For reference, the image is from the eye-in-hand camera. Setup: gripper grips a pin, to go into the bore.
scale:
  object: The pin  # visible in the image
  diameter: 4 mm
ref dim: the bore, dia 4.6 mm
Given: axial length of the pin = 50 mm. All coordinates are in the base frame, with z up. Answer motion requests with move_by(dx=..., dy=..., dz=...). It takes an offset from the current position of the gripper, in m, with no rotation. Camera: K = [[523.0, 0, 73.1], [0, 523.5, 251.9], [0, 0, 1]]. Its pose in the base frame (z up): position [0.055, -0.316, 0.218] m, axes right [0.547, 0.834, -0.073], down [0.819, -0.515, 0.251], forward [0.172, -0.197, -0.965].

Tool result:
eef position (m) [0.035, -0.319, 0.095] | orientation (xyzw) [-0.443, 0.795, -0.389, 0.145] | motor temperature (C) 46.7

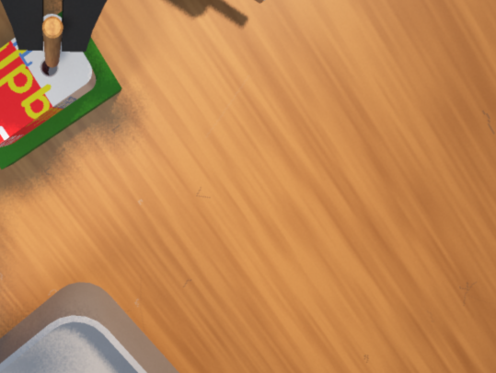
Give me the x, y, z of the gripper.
[0.035, -0.319, 0.095]
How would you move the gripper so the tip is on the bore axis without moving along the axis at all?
move_by(dx=0.001, dy=-0.002, dz=0.000)
